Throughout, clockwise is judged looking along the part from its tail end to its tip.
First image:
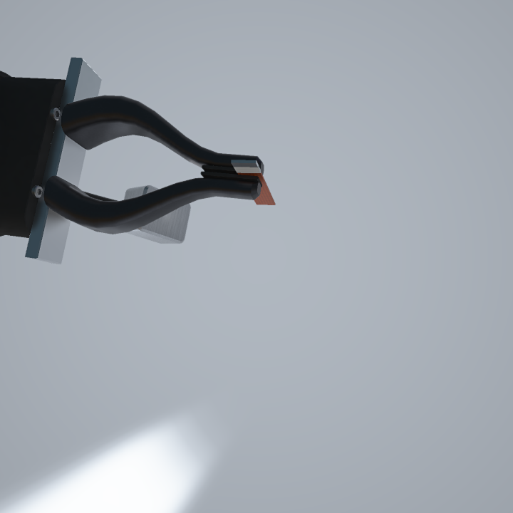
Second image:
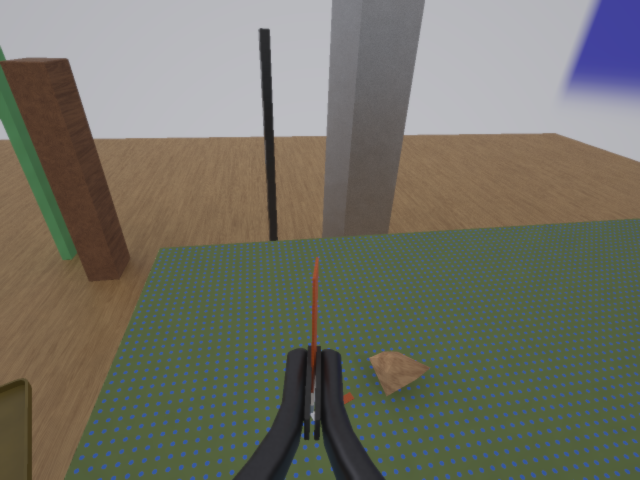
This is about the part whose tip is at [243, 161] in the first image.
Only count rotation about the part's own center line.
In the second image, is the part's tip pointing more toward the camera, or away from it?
Away
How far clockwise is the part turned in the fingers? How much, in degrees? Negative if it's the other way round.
+4
